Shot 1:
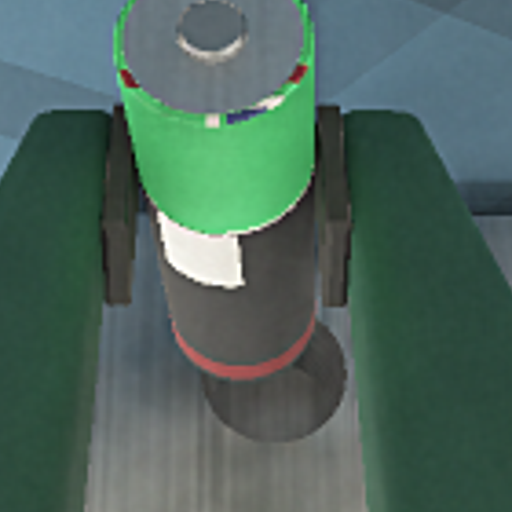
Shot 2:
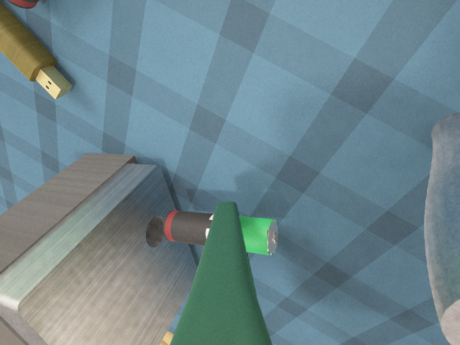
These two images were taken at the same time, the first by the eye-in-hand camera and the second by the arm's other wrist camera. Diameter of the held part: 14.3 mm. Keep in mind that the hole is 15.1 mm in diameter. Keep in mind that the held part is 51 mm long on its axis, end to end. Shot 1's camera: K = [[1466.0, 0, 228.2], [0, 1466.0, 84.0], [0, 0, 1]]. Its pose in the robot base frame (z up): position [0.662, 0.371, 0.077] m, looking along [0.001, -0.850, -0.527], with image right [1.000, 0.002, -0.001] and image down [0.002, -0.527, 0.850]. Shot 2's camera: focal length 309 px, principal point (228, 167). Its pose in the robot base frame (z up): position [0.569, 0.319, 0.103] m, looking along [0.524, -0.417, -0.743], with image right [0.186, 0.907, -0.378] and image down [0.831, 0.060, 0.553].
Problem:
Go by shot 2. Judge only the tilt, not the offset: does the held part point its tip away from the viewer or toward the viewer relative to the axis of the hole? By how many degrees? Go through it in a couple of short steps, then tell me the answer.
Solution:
Tip at (171, 225)
50 mm back along its center line: (273, 237)
If it were straight, that would be at (274, 242)
The difference has a component of 1.3 px toward the viewer
At about 0.66 px/mm, that's 1.3 / 0.66 = 2.0 mm
Its back end leans asin(2.0 / 50) = 2° that way, so its tip points away from the viewer
Answer: 2° away
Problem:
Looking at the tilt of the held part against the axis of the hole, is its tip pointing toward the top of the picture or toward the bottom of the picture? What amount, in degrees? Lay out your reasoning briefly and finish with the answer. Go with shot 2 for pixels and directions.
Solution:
Tip at (171, 225)
50 mm back along its center line: (273, 237)
If it were straight, that would be at (274, 242)
The difference has a component of 4.8 px toward the top of the picture
At about 2.53 px/mm, that's 4.8 / 2.53 = 1.9 mm
Its back end leans asin(1.9 / 50) = 2° that way, so its tip points toward the bottom of the picture
Answer: 2° down
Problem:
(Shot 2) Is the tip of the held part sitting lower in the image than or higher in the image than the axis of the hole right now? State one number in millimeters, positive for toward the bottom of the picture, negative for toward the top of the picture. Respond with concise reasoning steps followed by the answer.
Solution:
Tip at (171, 225), hole at (156, 231)
Gap along the axis ≈ 8.6 mm
Pushed straight in, it lands at (157, 222)
Its miss has a component of 8.7 px toward the top of the picture
Scale that way ≈ 2.12 px/mm
Offset = 8.7 / 2.12 = 4.1 mm
Answer: -4.1
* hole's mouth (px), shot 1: (273, 371)
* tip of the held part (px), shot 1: (243, 315)
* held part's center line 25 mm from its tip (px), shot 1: (230, 199)
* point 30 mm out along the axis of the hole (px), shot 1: (283, 246)
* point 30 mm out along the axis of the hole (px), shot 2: (210, 241)
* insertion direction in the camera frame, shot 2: [-0.91, -0.06, 0.42]
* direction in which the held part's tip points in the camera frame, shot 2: [-0.90, -0.01, 0.44]
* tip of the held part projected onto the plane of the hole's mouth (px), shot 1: (243, 347)
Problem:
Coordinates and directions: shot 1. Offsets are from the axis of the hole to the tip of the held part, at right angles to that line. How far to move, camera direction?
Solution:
2.5 mm toward the camera.
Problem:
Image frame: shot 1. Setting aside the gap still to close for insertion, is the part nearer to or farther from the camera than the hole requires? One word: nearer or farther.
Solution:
farther
